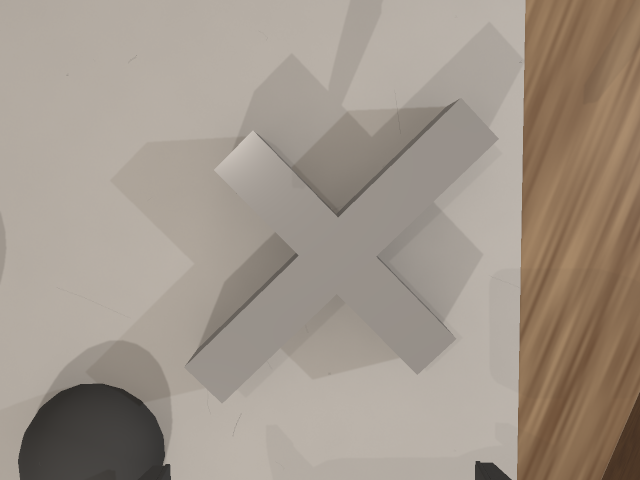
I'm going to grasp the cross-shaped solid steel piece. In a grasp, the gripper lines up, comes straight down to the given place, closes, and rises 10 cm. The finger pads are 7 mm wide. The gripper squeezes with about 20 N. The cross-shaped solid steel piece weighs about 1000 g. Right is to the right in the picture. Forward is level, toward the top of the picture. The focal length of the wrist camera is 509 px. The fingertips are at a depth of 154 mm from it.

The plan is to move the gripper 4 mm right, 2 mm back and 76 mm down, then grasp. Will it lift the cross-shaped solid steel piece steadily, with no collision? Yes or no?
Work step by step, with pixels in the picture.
Open fingertips: (229, 381) and (433, 379)
Their height above the table: 8 mm
Way in: a finger hits the cross-shaped solid steel piece at (221, 403).
Answer: No

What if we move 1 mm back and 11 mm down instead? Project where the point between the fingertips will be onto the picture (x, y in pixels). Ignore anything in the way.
(322, 457)

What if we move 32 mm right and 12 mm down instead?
(420, 451)

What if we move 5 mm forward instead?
(322, 457)

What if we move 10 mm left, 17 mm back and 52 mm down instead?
(297, 440)
